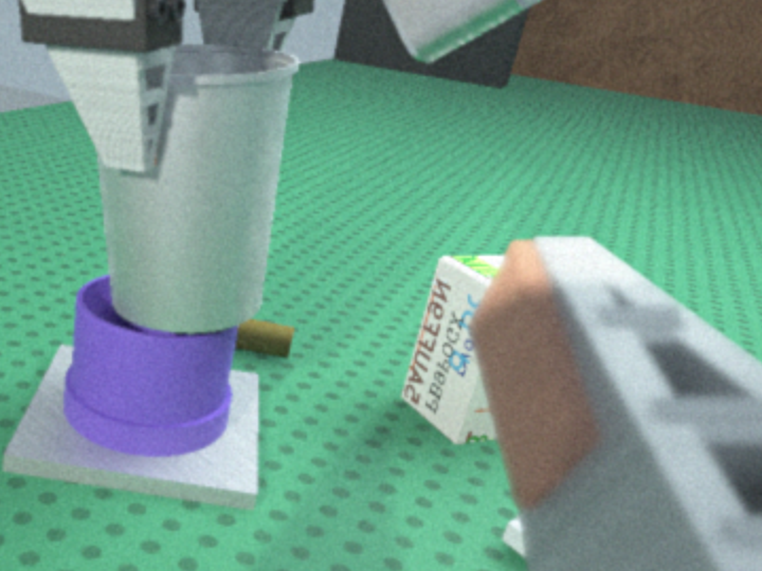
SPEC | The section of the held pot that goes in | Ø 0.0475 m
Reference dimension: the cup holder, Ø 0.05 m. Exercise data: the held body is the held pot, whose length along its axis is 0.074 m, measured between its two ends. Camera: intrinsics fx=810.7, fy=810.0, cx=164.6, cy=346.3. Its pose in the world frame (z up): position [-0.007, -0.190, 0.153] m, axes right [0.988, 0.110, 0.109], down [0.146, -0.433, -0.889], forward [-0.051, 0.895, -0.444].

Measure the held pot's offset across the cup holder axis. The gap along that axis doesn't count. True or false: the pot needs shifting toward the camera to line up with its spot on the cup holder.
False

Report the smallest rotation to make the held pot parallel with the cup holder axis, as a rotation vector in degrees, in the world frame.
[-2, 6, 0]

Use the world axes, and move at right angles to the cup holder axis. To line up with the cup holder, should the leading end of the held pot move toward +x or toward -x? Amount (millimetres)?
9.2 mm -x

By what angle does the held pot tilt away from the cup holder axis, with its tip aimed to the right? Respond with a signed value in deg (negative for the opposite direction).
6.0

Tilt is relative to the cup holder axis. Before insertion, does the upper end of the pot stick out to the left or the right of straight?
left

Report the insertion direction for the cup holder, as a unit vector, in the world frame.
[0.00, 0.00, -1.00]
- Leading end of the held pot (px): [186, 299]
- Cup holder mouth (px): [158, 302]
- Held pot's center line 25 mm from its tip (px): [187, 224]
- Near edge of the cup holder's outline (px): [153, 334]
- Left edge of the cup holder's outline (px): [83, 292]
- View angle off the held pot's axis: 65.7°
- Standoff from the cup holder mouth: 4.1 mm
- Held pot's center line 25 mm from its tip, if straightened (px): [196, 224]
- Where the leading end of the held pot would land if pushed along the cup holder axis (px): [184, 311]
